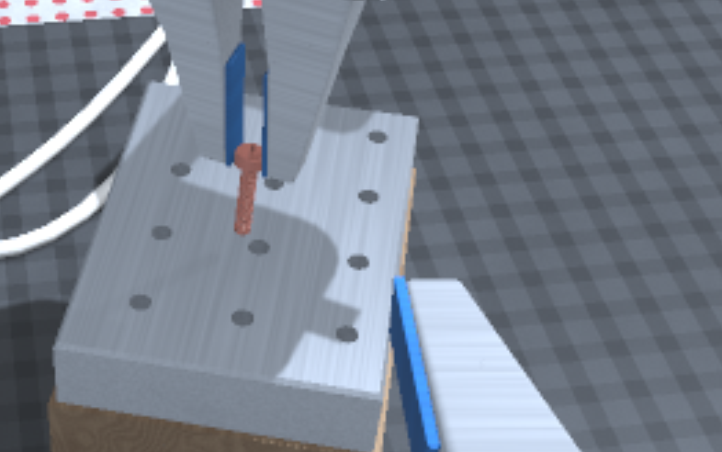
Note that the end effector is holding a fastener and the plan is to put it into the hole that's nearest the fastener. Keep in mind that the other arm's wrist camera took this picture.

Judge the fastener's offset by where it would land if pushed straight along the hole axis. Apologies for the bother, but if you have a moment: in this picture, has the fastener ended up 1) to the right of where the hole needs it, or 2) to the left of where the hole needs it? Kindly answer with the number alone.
2
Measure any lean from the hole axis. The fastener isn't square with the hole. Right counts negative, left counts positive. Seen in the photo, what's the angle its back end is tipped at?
-3°
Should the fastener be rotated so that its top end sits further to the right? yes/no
no
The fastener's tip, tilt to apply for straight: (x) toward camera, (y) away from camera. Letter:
y
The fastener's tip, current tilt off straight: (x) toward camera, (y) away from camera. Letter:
x
